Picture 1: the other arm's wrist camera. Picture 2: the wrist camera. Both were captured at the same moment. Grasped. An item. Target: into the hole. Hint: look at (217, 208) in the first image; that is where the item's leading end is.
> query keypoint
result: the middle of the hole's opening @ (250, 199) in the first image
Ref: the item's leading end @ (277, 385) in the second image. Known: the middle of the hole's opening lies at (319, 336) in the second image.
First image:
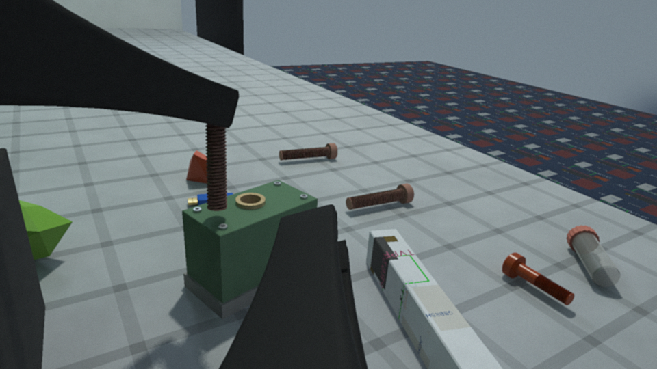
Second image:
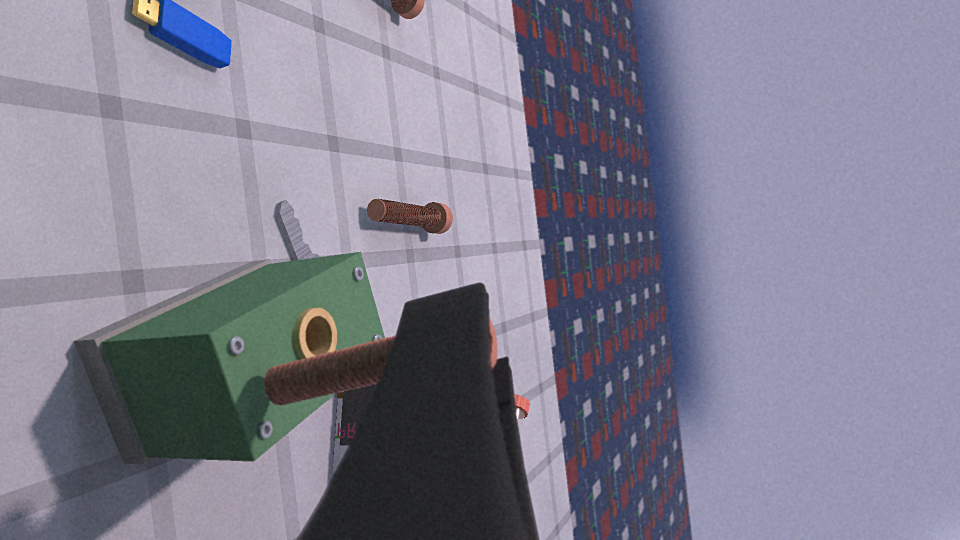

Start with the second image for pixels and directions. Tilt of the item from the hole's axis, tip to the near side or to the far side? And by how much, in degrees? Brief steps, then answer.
Tip at (277, 385)
30 mm back along its center line: (380, 361)
If it were straight, that would be at (378, 383)
The difference has a component of 3.9 px to the far side
At about 2.59 px/mm, that's 3.9 / 2.59 = 1.5 mm
Its tail end leans asin(1.5 / 30) = 3° that way, so its tip points to the near side
Answer: Near side, 3°
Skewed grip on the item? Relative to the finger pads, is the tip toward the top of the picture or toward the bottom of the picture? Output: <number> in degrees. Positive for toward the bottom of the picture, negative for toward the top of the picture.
+6
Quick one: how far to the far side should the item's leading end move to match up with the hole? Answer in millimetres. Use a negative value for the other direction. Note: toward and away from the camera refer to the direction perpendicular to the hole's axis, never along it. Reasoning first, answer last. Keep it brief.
The second image: tip at (277, 385), hole at (319, 336)
The first image: tip at (217, 208), hole at (250, 199)
Let g be the gap along the axis, d the offset away from the second image's camera, and s the offset downward in the second image
s ≈ 12.2 mm
In the second image it looks -10.4 mm out along the axis: 0.77 g + 0.64 d - 0.03 s = -10.4
In the first image it looks -16.2 mm across the axis (right is positive): 0.97 d + 0.23 s = -16.2
Solving: g = 3.3 mm, d = -19.6 mm
Answer: +19.6
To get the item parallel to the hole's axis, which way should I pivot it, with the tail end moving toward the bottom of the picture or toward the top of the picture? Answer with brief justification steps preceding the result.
Tip at (277, 385)
30 mm back along its center line: (380, 361)
If it were straight, that would be at (378, 383)
The difference has a component of 21.8 px toward the top of the picture
At about 4.48 px/mm, that's 21.8 / 4.48 = 4.9 mm
Its tail end leans asin(4.9 / 30) = 9° that way, so its tip points toward the bottom of the picture
Answer: Down
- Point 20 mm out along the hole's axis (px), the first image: (250, 164)
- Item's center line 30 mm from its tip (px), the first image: (216, 147)
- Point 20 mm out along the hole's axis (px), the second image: (379, 332)
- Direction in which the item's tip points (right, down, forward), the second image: [-0.90, 0.25, 0.37]
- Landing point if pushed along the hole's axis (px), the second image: (267, 386)
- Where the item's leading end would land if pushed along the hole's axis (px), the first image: (217, 214)
